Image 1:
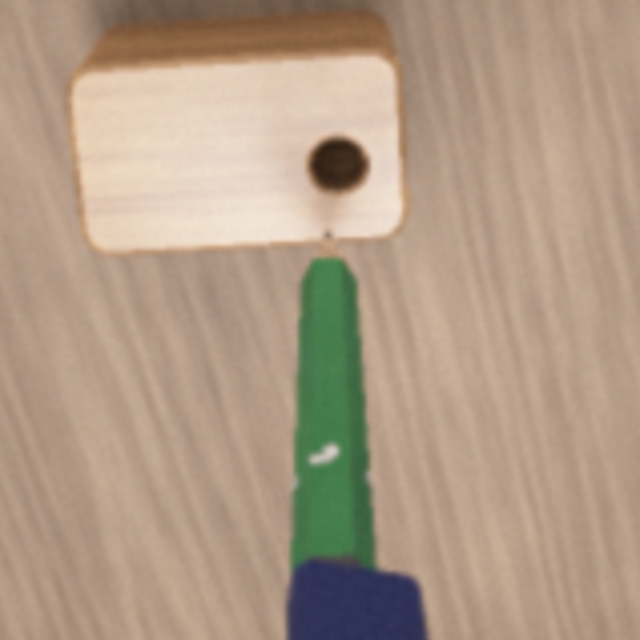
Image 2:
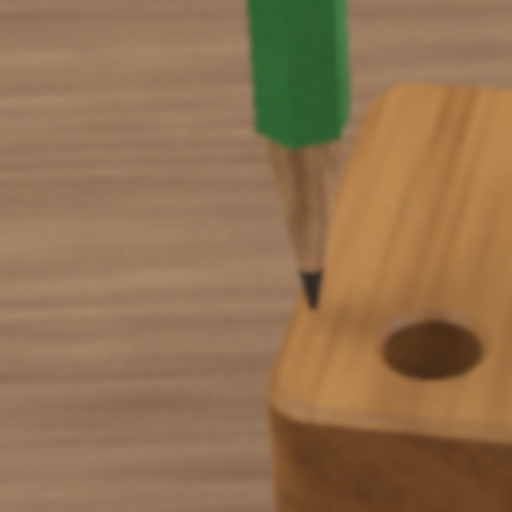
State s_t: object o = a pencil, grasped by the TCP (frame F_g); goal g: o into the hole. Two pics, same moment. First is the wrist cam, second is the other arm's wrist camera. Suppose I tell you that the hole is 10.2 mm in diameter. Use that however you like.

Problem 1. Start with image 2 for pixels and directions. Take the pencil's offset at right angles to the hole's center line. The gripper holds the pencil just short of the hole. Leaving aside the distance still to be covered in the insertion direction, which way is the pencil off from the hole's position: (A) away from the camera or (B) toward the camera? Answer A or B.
A
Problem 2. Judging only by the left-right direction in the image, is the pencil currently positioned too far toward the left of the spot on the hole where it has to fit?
Yes
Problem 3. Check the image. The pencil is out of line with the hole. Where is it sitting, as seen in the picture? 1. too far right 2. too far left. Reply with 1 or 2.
2
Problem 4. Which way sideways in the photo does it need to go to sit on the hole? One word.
right
